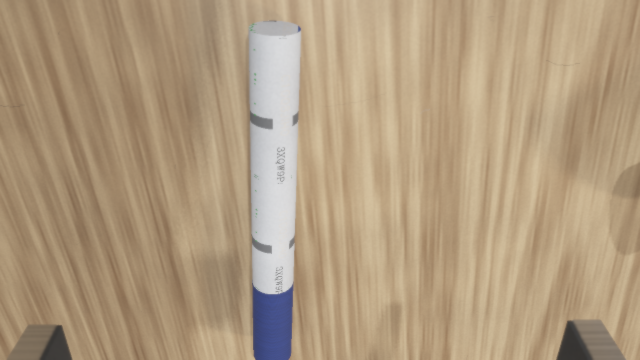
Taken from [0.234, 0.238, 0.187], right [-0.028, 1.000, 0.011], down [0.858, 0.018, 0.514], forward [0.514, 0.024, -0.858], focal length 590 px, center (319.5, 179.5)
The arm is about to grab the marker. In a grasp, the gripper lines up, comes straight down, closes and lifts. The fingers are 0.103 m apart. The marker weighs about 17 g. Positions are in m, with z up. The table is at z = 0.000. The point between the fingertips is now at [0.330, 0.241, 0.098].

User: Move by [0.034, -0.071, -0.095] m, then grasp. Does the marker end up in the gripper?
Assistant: No
